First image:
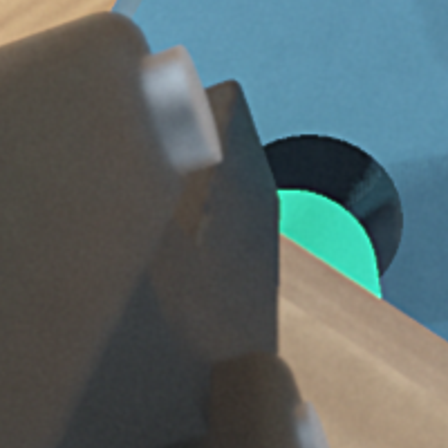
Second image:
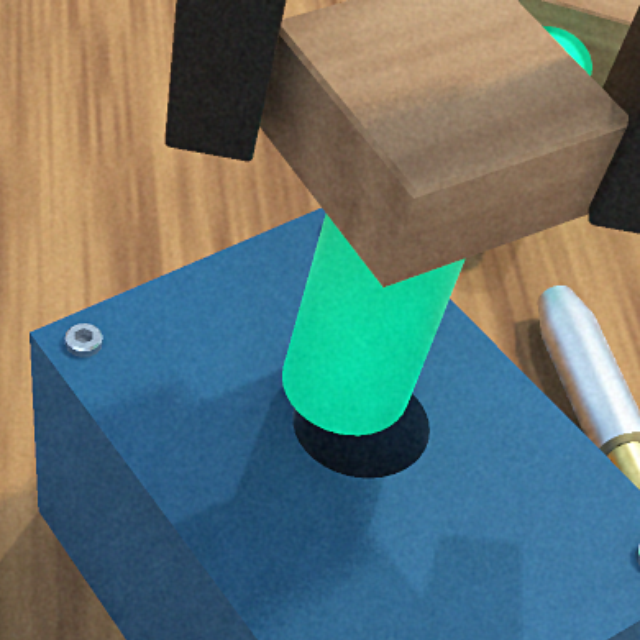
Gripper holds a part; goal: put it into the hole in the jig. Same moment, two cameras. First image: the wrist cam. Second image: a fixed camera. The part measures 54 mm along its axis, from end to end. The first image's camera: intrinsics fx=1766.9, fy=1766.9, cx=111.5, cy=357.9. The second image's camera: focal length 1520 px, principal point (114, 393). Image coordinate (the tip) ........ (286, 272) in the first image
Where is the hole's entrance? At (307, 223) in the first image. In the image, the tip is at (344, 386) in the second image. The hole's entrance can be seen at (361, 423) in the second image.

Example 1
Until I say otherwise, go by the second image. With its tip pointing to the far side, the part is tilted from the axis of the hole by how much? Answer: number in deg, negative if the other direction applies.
2
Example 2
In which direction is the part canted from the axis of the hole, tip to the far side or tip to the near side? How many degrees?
far side, 2°
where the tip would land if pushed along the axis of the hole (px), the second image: (341, 402)
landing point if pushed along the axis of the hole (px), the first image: (287, 258)
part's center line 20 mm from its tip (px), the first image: (286, 349)
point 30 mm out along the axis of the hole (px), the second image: (396, 263)
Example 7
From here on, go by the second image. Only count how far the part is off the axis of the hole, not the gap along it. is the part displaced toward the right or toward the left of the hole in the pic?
toward the left
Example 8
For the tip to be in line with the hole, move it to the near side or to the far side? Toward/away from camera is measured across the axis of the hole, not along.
near side
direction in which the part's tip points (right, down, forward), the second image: [-0.08, 0.60, 0.80]
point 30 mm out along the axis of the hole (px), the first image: (308, 365)
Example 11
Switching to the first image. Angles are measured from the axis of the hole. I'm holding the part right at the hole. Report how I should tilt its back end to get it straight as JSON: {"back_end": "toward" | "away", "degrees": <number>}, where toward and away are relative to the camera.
{"back_end": "away", "degrees": 5}
